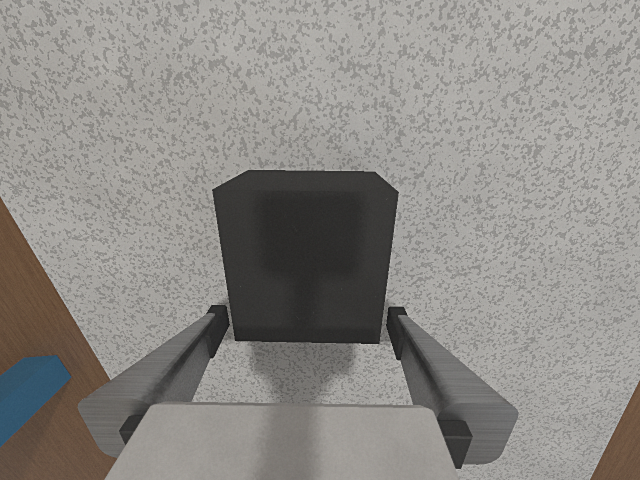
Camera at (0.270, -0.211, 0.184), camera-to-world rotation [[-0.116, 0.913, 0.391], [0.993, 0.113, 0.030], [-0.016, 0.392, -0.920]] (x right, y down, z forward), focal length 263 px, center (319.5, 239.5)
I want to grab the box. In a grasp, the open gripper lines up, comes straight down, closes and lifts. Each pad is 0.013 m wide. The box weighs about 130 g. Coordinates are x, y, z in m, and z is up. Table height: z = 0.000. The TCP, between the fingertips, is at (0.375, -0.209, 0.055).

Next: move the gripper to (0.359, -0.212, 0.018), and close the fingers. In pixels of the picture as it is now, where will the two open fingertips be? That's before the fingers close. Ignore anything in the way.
(241, 261) and (376, 262)

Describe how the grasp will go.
It's held firmly, and lifts cleanly.
